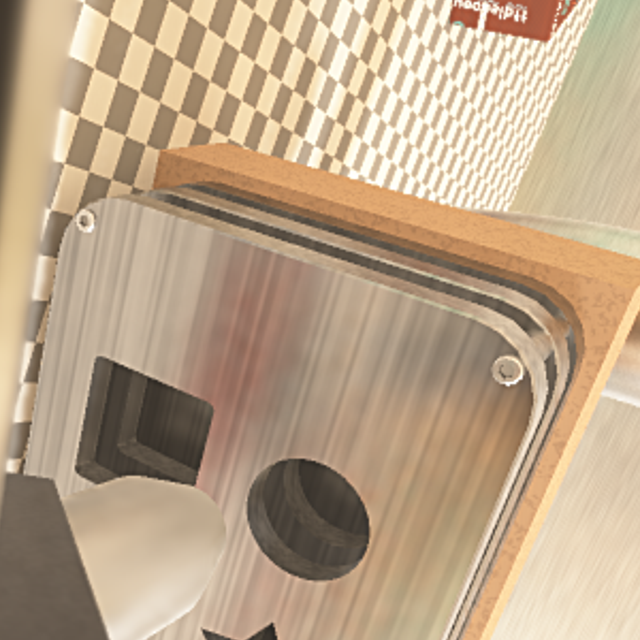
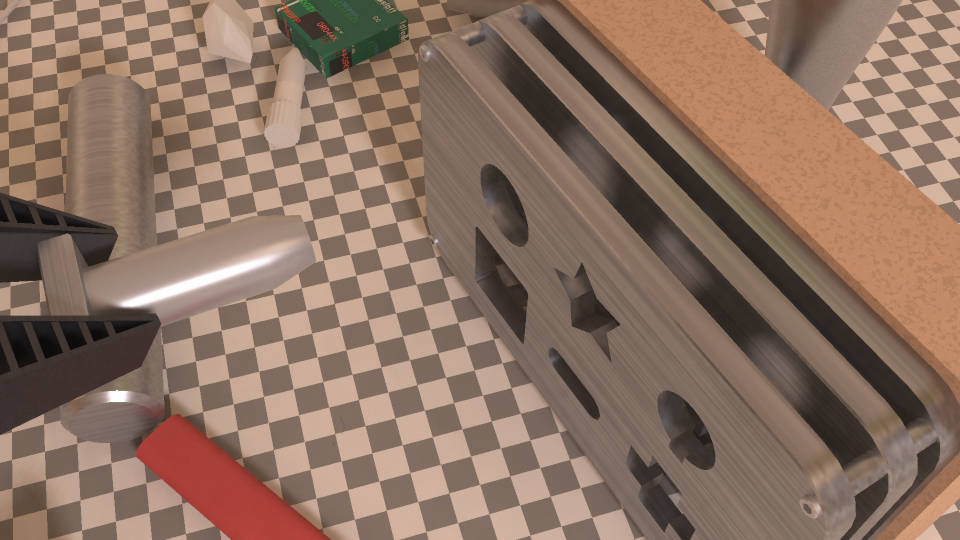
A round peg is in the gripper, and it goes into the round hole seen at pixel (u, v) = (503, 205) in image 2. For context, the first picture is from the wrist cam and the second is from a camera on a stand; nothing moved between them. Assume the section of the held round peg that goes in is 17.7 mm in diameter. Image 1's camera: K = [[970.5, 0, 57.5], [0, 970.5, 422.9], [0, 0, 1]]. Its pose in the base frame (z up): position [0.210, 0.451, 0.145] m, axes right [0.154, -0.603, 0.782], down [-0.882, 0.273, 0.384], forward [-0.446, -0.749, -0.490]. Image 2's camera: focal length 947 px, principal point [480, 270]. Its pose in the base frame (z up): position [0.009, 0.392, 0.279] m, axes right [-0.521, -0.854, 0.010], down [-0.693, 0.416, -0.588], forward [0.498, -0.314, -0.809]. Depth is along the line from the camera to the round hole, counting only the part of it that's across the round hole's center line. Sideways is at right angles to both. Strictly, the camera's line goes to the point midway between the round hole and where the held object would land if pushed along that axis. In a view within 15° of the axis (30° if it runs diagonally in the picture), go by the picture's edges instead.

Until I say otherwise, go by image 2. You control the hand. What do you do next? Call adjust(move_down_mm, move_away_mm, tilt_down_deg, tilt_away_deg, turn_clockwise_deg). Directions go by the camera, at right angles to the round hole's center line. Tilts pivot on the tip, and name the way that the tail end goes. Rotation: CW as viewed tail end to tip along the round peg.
adjust(12.2, -10.9, 6, -5, 0)
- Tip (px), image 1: [184, 529]
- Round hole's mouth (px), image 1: [305, 520]
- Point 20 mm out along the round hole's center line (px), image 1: [251, 566]
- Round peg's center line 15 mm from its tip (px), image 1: [121, 559]
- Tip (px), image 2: [307, 238]
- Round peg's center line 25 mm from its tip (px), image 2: [202, 272]
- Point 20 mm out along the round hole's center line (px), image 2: [431, 239]
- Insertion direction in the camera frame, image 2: [0.85, -0.42, 0.31]
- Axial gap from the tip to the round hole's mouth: 44.2 mm
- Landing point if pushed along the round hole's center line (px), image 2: [468, 166]
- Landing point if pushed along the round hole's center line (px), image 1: [324, 431]
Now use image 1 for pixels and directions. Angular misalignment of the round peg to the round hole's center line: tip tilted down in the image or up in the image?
Down
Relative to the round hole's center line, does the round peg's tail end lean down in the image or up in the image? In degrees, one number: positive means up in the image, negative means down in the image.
+4.4
